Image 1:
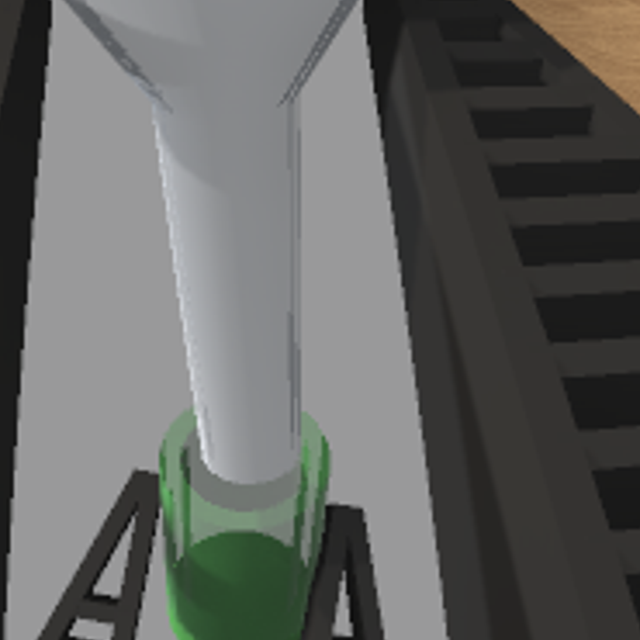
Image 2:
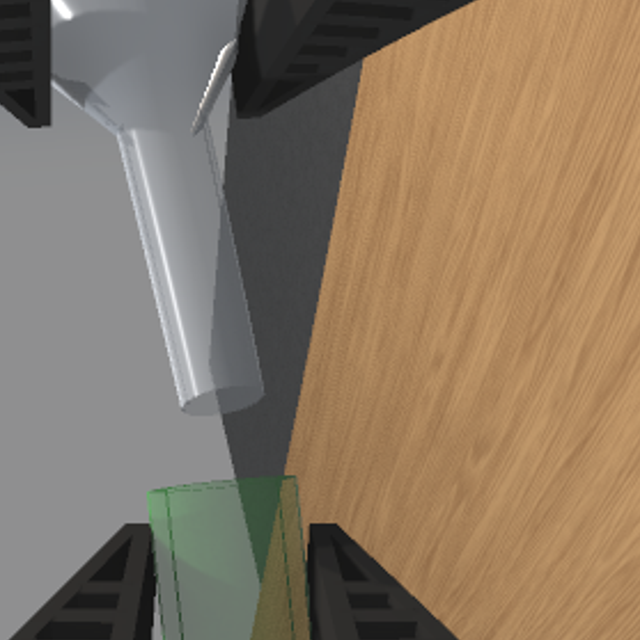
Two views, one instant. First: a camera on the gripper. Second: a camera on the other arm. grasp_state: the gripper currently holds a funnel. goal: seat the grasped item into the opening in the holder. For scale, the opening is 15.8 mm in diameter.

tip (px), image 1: [251, 449]
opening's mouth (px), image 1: [245, 458]
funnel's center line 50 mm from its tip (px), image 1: [222, 57]
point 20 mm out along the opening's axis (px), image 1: [248, 356]
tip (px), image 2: [223, 401]
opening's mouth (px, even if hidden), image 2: [221, 484]
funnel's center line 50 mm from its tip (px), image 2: [157, 106]
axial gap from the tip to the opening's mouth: 10.7 mm
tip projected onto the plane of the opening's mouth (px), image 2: [231, 481]
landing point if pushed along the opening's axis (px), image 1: [249, 499]
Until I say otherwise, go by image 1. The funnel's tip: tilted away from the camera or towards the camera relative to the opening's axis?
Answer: towards
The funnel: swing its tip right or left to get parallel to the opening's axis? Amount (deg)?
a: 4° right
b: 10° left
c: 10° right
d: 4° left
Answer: d
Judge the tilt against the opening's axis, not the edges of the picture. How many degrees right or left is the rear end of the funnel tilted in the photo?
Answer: 4° left.
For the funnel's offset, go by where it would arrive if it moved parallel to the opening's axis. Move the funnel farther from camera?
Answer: Yes
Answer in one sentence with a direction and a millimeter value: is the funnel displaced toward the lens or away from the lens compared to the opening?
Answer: It is displaced 6.1 mm toward the lens.
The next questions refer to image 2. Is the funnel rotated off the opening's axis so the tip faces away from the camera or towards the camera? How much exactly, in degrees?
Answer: towards, 10°
